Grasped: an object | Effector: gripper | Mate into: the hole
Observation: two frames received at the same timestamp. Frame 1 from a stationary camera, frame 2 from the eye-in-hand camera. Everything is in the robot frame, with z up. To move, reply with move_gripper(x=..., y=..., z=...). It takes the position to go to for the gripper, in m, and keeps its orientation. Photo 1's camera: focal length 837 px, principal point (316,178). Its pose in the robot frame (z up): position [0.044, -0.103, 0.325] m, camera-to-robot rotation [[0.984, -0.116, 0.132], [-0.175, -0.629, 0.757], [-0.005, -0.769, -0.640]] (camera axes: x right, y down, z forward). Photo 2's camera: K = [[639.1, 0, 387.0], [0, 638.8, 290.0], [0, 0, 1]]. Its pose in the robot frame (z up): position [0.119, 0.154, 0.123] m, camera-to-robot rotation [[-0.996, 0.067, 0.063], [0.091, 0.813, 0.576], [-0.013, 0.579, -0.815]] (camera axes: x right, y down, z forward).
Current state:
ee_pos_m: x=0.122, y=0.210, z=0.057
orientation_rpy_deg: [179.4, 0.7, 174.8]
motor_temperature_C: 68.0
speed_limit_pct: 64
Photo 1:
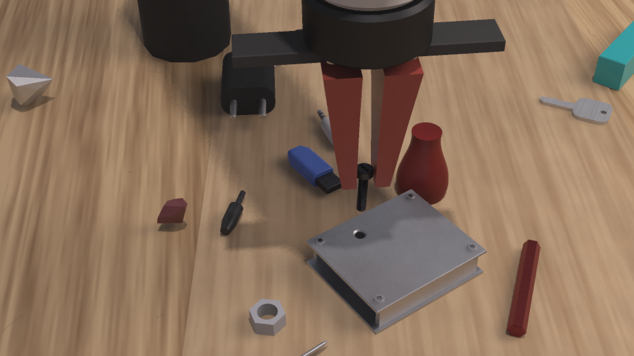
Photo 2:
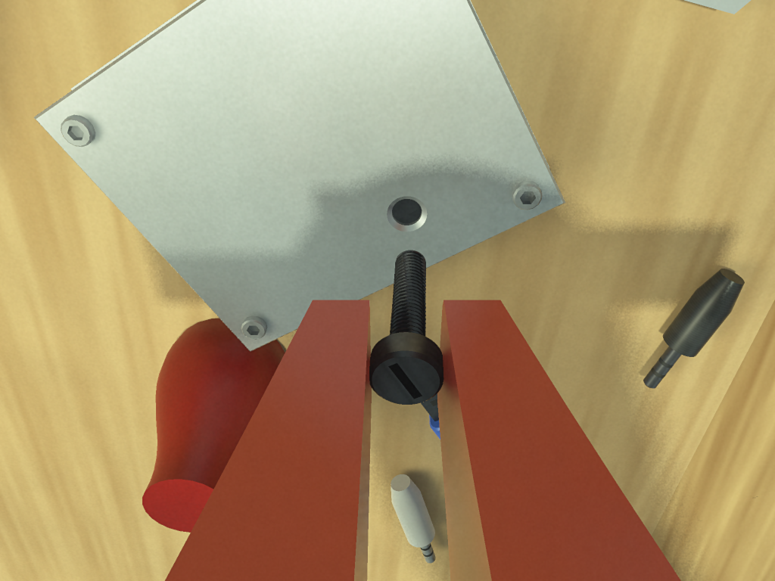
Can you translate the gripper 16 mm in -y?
move_gripper(x=0.122, y=0.194, z=0.057)
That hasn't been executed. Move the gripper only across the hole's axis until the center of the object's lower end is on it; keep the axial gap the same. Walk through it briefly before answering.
Now at x=0.122, y=0.210, z=0.057
Move by x=0.001, y=0.002, z=0.000
x: 0.122 + 0.001 = 0.123
y: 0.210 + 0.002 = 0.212
z: 0.057 + 0.000 = 0.057
=> move_gripper(x=0.123, y=0.212, z=0.057)
